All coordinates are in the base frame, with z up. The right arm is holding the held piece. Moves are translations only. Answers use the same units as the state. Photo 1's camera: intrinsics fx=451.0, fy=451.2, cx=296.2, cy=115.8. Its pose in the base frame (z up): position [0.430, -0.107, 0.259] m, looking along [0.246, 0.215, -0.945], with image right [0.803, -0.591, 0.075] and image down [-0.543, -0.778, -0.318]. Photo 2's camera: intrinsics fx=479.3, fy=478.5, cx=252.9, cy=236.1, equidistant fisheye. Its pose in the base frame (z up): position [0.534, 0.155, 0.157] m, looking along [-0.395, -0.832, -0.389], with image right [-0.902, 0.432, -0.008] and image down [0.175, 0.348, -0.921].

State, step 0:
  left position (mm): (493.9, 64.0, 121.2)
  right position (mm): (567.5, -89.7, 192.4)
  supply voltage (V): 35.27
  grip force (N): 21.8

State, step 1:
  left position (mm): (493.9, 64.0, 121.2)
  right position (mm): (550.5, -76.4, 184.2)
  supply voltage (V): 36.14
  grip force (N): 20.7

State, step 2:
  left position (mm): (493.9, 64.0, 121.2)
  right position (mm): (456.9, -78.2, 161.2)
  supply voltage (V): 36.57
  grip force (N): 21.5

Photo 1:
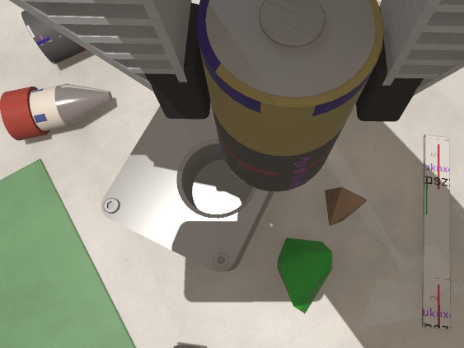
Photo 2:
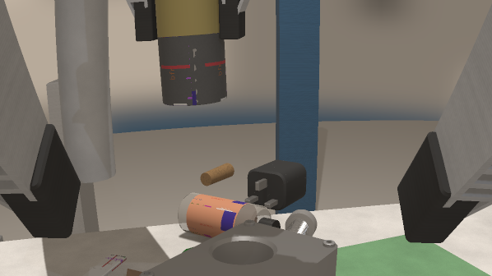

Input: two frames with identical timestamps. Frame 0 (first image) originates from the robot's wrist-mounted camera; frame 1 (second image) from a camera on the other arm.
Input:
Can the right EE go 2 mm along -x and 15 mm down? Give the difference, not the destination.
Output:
(-2.0, 0.0, -15.0)
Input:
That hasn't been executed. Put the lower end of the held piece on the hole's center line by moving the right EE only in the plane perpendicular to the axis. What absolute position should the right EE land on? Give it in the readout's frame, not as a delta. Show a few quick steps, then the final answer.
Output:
Now at (456.9, -78.2, 161.2)
Move by (-17.9, 17.0, 0.0)
x: 456.9 - 17.9 = 439.0
y: -78.2 + 17.0 = -61.2
z: 161.2 + 0.0 = 161.2
So: (439.0, -61.2, 161.2)
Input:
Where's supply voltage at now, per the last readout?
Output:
36.57 V
